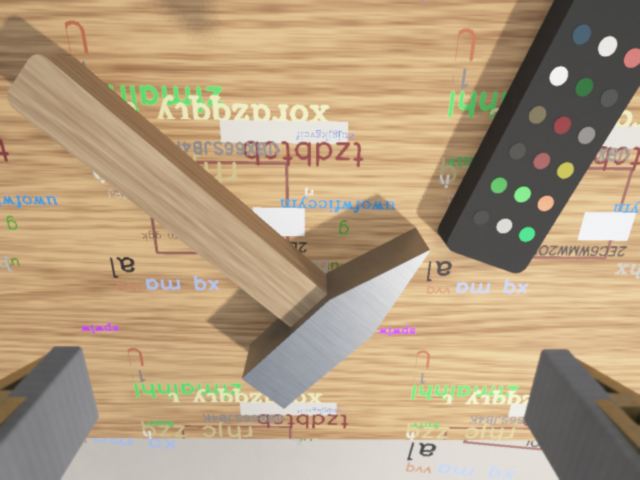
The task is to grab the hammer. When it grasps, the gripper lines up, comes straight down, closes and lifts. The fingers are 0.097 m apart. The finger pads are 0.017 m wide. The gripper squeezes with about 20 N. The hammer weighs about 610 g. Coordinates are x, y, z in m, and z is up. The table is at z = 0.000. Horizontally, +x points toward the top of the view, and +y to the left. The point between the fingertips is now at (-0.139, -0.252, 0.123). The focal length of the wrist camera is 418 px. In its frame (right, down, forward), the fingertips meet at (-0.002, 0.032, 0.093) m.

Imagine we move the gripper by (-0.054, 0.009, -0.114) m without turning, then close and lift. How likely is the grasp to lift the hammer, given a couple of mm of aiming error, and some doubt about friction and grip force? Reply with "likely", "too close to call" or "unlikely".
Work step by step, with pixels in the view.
Open fingertips: (204, 312) and (390, 313)
Their height above the table: 0.009 m
Way in: clear.
The fingers overlap it by 0.020 m from their tips.
Width at the pads: 0.054 m
Once gripped, the pads press on it about 30° from head-on.
Weight: about 610 g
Center of mass: (313, 315), 0.003 m horizontally from the middle of where it's gripped
The pads can hold that.
Answer: likely

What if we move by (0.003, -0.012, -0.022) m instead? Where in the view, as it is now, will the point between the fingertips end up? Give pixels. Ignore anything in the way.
(356, 318)

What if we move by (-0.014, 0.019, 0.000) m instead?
(230, 430)

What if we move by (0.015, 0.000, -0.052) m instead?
(313, 234)
